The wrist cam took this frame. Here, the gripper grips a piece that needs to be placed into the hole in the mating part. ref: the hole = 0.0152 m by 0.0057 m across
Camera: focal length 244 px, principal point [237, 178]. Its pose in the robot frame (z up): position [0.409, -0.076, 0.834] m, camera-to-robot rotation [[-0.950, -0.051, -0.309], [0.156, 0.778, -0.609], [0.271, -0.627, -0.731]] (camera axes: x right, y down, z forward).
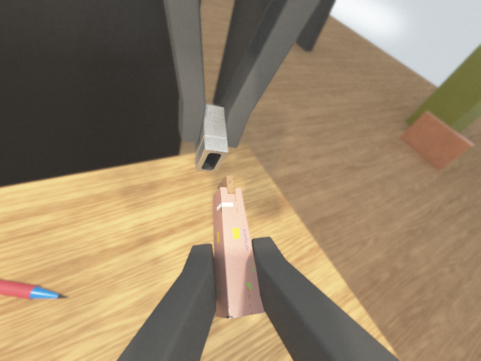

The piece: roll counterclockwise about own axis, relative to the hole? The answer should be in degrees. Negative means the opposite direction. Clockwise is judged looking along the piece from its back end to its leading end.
-2

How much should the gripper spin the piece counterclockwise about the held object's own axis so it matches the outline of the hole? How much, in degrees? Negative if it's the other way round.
2

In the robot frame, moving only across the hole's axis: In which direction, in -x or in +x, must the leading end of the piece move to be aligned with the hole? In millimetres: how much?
6.7 mm +x

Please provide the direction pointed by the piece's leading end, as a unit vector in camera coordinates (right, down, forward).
[-0.11, -0.91, 0.41]

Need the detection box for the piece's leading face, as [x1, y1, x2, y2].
[217, 175, 233, 186]

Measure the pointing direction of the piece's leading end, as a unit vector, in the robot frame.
[0.03, -0.97, 0.24]

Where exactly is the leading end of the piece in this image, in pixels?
[225, 181]

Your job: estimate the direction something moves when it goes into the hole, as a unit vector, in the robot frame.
[0.00, -0.98, 0.21]

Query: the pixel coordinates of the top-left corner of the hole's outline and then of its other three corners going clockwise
[209, 152], [221, 154], [212, 170], [201, 169]

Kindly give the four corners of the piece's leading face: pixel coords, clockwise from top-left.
[226, 175], [233, 175], [224, 186], [217, 186]

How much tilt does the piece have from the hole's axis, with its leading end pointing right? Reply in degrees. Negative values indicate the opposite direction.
-1

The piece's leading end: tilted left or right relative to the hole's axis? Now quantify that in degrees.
1 degree left

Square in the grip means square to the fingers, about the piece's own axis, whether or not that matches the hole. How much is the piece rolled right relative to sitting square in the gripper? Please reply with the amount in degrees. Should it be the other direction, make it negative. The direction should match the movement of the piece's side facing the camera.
22

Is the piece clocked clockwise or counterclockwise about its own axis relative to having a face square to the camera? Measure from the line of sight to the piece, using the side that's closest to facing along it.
Clockwise

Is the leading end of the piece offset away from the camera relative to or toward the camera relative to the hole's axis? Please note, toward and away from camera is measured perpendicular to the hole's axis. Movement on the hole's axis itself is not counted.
Away

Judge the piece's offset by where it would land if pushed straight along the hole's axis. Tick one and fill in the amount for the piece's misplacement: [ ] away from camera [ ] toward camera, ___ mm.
Away from camera, 3.0 mm

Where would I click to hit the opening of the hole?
[211, 162]

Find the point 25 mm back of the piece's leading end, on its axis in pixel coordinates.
[230, 233]

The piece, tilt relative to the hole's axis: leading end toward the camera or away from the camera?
Toward

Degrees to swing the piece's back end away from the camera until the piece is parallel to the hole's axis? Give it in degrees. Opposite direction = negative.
-2

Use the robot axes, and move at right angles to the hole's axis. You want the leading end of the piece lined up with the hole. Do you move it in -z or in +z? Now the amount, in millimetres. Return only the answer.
1.3 mm +z

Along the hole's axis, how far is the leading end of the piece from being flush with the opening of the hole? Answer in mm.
9.3 mm

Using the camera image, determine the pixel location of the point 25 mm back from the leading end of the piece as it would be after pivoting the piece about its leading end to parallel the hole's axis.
[229, 233]
